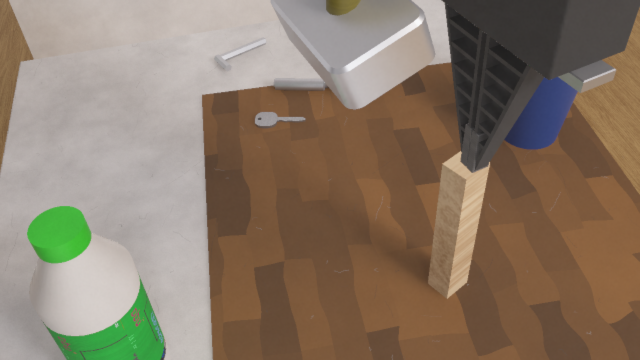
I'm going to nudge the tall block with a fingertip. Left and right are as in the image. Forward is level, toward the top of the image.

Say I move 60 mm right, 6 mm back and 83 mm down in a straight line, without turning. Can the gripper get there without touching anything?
Yes
